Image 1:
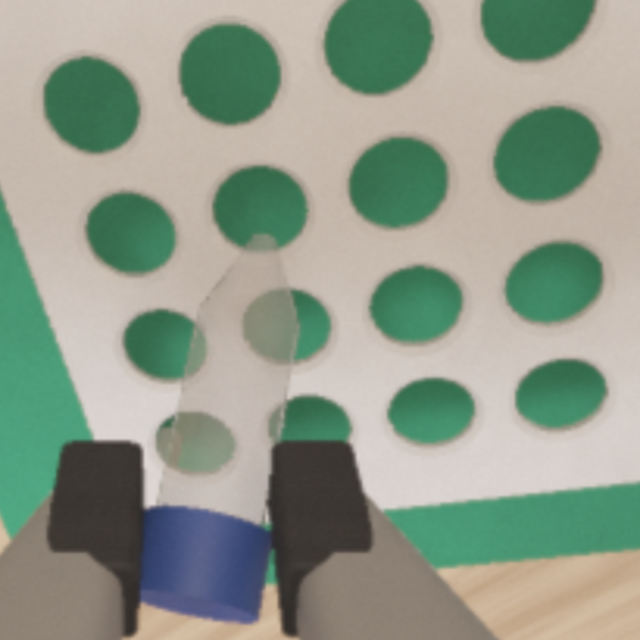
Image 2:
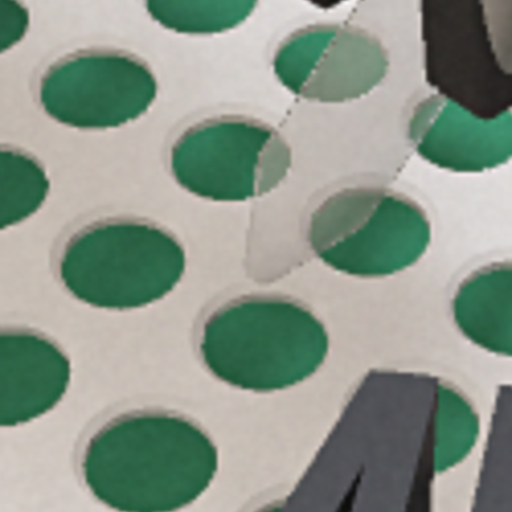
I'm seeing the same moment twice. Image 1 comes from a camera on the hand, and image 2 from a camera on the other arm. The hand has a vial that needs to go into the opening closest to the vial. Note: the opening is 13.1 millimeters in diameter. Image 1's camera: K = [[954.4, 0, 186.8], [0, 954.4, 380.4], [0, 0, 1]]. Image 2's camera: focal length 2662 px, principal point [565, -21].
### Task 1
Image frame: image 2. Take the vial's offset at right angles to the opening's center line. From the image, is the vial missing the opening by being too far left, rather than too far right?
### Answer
Yes

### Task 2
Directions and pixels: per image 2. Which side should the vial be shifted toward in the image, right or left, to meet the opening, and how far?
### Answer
Right, 0.7 mm

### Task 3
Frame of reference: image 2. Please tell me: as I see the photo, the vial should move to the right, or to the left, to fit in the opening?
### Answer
To the right

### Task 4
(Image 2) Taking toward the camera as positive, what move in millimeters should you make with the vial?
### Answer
0.8 mm

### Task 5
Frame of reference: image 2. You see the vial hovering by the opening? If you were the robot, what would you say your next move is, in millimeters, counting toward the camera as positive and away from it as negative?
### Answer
+0.8 mm

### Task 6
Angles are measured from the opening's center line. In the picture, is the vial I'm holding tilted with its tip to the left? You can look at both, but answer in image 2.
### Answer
Yes

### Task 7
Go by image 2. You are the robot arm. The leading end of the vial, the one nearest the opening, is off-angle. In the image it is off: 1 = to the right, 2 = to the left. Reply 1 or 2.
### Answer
2

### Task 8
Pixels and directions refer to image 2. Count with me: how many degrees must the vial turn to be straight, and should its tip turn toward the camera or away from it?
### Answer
18 degrees, away from the camera.

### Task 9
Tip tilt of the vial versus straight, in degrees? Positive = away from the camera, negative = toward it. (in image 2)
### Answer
-18°

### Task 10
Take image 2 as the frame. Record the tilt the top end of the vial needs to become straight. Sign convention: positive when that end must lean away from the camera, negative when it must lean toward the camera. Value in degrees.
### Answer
-18°
